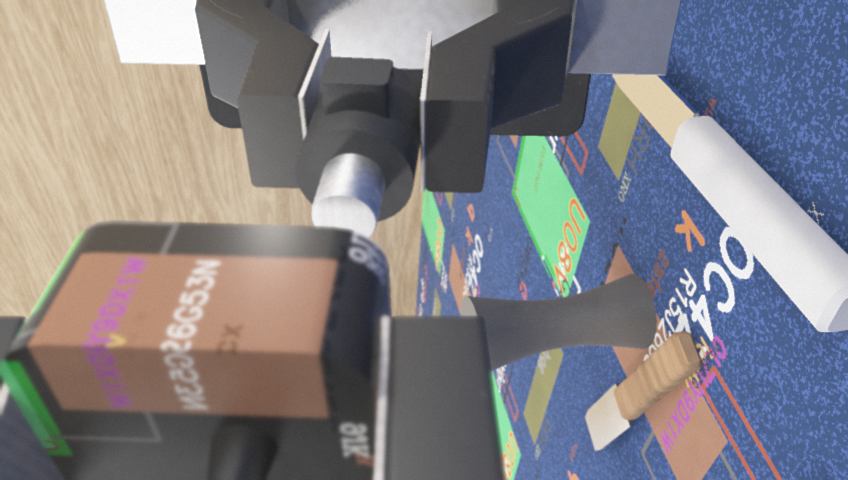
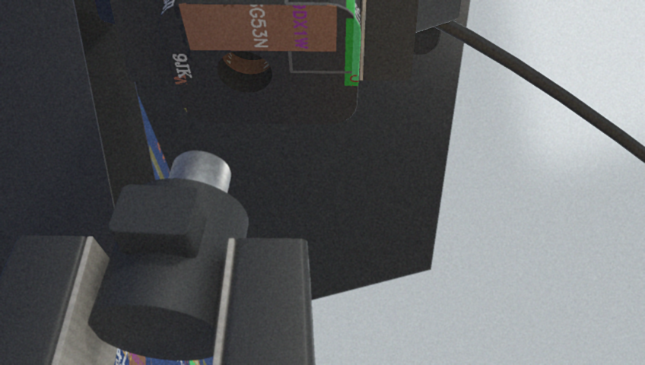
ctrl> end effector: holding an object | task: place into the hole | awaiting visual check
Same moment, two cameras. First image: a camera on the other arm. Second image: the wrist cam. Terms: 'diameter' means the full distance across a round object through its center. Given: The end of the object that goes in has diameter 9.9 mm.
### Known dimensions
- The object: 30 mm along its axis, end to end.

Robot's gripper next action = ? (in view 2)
Tilt the object's rear end 3° to the right, pivoting on its tip. Shift the object 4 mm to the right and 3 mm toward the viewer. Then slide it straight in.
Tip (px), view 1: (343, 219)
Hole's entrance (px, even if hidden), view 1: (278, 319)
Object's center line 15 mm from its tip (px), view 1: (359, 158)
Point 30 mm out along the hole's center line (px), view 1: (316, 174)
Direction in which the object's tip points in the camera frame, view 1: [-0.08, 0.68, -0.72]
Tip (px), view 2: (202, 168)
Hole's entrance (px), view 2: (244, 72)
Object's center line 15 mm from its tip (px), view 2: (182, 243)
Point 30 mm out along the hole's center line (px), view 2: (224, 201)
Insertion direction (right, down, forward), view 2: [0.01, -0.80, 0.59]
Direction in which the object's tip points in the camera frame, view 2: [0.06, -0.78, 0.62]
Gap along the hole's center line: 22 mm
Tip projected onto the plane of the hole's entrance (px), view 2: (219, 80)
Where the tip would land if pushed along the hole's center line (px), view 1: (321, 331)
